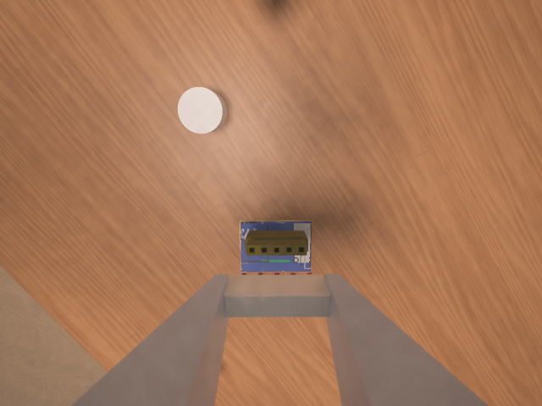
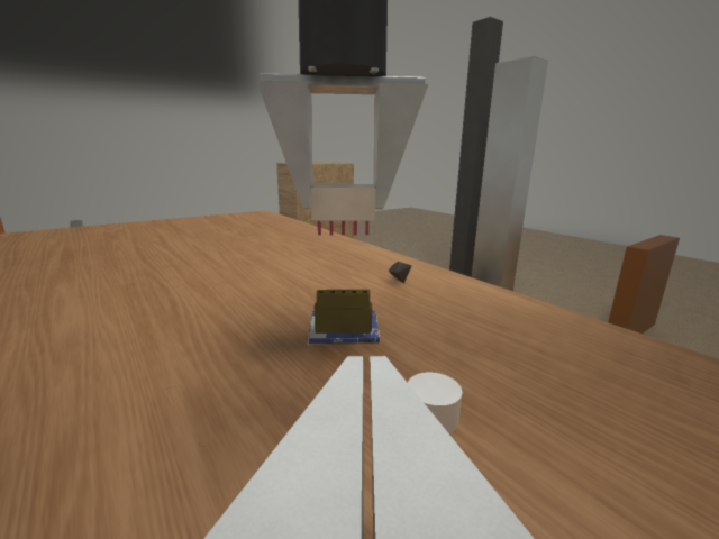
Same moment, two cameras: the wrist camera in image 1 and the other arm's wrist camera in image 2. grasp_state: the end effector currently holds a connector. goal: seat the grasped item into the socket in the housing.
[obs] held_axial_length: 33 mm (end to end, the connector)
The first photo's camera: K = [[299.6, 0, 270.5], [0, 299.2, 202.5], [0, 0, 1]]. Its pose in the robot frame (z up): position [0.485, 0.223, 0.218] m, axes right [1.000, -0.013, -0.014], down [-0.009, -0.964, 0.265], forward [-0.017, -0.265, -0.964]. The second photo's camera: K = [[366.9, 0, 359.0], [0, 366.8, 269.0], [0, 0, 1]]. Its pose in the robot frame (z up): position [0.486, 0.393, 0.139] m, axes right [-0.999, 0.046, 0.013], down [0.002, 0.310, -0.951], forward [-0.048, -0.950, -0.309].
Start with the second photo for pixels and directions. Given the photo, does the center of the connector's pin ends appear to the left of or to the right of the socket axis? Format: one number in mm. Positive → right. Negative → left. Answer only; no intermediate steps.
0.0
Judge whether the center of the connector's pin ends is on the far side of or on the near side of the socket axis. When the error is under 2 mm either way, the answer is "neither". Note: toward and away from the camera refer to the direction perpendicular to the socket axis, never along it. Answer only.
neither
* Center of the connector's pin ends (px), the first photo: (276, 275)
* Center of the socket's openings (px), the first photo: (276, 250)
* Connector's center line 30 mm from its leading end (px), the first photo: (277, 302)
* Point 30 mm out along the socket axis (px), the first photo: (276, 265)
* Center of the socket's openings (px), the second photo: (343, 291)
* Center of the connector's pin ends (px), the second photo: (343, 234)
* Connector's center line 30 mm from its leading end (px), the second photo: (343, 190)
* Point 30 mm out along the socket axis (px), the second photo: (343, 254)
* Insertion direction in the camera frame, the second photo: [-0.02, 0.90, 0.44]
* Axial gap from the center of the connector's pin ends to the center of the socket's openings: 44.5 mm
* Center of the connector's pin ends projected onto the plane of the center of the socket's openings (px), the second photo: (343, 291)
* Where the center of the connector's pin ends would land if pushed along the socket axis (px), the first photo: (276, 250)
